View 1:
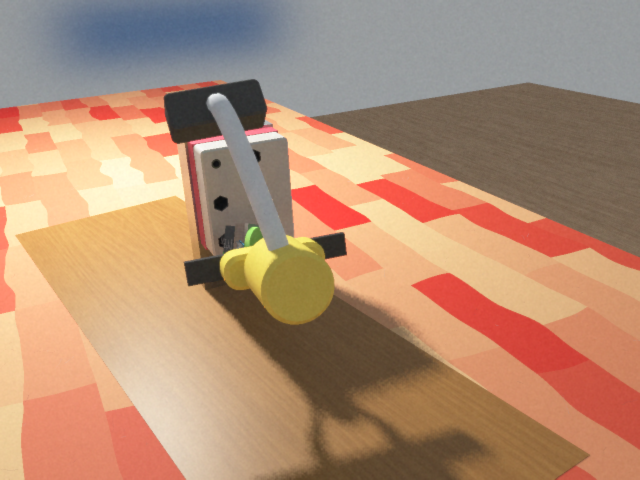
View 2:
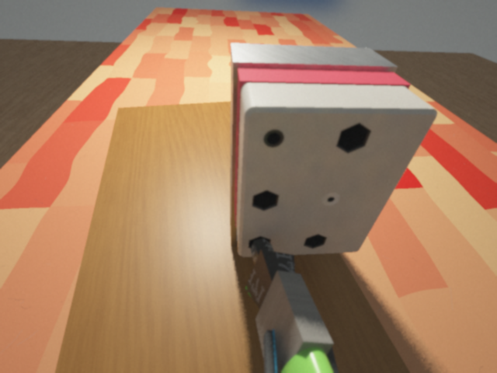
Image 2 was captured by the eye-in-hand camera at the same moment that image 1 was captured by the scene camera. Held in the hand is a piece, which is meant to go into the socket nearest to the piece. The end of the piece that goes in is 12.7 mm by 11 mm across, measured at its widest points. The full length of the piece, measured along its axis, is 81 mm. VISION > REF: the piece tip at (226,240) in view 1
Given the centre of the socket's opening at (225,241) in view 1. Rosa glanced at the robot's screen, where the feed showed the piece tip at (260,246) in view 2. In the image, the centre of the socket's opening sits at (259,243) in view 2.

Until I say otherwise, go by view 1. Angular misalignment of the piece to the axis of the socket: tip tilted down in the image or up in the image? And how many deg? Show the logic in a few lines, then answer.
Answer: Tip at (226,240)
50 mm back along its center line: (245,241)
If it were straight, that would be at (244,260)
The difference has a component of 17.3 px up in the image
At about 1.1 px/mm, that's 17.3 / 1.1 = 15.7 mm
Its rear end leans asin(15.7 / 50) = 18° that way, so its tip points down in the image
=> Down, 18 deg

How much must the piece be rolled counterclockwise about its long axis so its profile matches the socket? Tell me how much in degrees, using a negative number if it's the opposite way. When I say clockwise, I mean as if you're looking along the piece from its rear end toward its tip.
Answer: 18

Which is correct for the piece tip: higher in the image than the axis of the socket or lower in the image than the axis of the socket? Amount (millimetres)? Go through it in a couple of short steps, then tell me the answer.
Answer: Tip at (226,240), socket at (225,241)
Gap along the axis ≈ 3.4 mm
Pushed straight in, it lands at (225,238)
Its miss has a component of 2.2 px up in the image
Scale that way ≈ 1.02 px/mm
Offset = 2.2 / 1.02 = 2.2 mm
=> Higher, 2.2 mm

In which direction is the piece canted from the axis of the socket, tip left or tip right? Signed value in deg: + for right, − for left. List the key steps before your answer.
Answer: Tip at (226,240)
50 mm back along its center line: (245,241)
If it were straight, that would be at (244,260)
The difference has a component of 2.6 px right
At about 1.16 px/mm, that's 2.6 / 1.16 = 2.2 mm
Its rear end leans asin(2.2 / 50) = 3° that way, so its tip points left
=> -3
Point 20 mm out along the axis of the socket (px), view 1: (232,248)
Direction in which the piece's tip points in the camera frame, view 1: [-0.43, -0.04, 0.90]
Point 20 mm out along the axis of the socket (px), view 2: (263,274)
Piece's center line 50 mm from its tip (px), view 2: (285,321)
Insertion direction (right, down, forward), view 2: [-0.08, -0.67, 0.74]
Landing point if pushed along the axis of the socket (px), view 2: (260,241)
